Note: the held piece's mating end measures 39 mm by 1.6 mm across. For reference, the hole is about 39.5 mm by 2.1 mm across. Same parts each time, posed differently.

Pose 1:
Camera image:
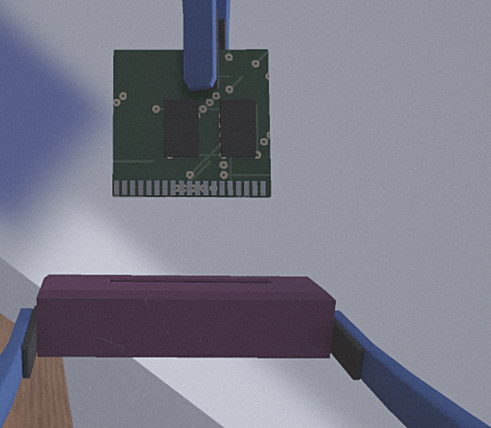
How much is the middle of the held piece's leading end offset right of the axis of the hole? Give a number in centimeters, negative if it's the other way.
-0.1
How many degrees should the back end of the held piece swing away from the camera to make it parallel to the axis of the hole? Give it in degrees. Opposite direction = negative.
-16
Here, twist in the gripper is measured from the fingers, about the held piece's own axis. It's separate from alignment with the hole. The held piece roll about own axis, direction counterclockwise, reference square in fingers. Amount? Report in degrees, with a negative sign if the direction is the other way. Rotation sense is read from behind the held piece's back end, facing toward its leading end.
27
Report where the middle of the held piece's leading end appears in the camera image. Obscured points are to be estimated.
(191, 197)

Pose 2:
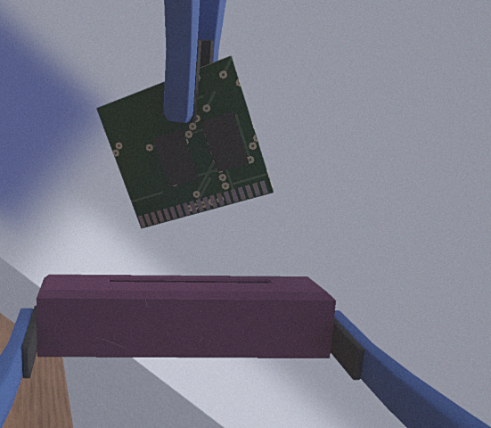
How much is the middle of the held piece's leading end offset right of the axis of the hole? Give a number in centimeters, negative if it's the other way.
0.3
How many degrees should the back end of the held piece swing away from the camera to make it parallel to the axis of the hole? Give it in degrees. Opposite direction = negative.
5
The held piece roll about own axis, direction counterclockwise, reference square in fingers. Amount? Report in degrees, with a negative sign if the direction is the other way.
22
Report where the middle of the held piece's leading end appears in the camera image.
(204, 211)

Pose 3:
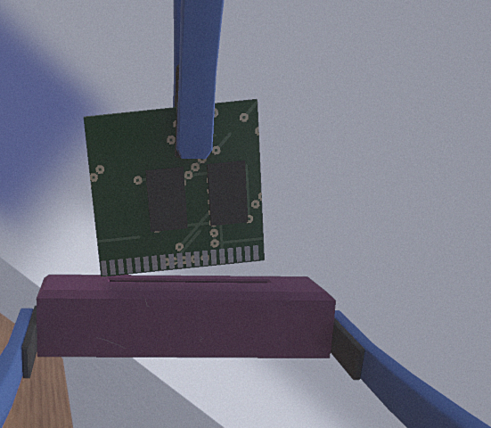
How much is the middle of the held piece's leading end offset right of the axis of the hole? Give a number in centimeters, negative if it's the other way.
-0.2
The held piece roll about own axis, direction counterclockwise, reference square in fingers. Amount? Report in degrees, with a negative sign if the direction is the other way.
0
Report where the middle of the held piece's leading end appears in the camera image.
(182, 268)

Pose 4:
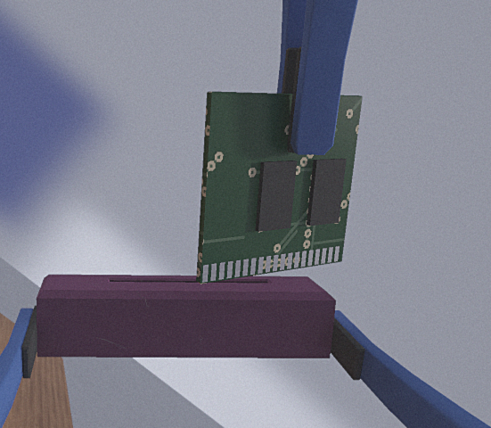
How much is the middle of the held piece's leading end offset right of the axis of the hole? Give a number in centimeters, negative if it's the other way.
1.9
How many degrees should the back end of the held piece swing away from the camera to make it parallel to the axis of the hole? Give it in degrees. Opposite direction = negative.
1
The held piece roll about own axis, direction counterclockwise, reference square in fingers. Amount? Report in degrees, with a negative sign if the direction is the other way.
23
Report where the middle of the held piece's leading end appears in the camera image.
(273, 271)
